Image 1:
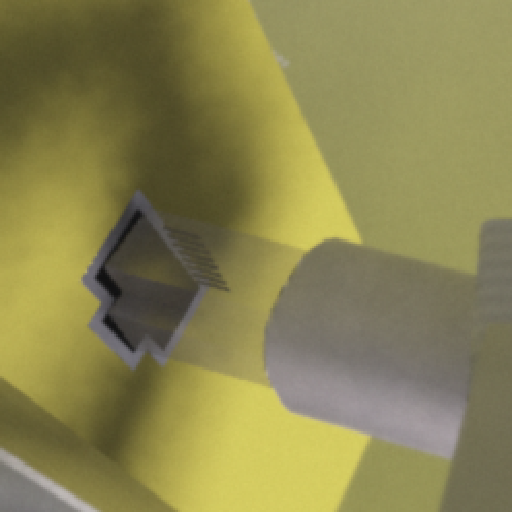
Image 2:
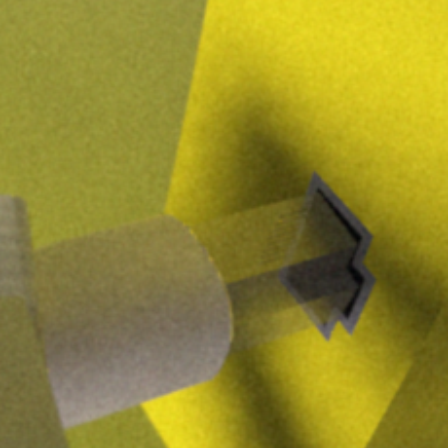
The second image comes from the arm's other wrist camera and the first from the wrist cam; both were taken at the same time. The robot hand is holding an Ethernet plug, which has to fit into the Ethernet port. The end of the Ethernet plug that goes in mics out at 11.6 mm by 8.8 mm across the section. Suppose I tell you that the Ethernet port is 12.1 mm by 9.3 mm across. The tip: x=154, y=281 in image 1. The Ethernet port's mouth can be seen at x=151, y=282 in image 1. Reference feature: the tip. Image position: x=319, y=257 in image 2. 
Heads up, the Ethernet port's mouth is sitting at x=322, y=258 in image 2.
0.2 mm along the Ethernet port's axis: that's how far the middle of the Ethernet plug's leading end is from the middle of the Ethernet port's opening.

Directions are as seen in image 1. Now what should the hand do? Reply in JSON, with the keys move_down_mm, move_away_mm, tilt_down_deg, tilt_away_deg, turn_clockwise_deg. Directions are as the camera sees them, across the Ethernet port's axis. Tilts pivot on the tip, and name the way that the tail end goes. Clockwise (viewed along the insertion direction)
{"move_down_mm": 0.2, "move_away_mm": -0.1, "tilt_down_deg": 0, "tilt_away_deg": 1, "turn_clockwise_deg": -7}
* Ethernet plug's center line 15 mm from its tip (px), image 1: x=312, y=325
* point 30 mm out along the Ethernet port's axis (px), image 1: x=474, y=375
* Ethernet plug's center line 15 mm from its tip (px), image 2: x=188, y=296
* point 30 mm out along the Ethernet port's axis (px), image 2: x=39, y=340
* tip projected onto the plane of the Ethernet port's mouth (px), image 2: x=321, y=256
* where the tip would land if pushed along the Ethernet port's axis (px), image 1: x=152, y=281
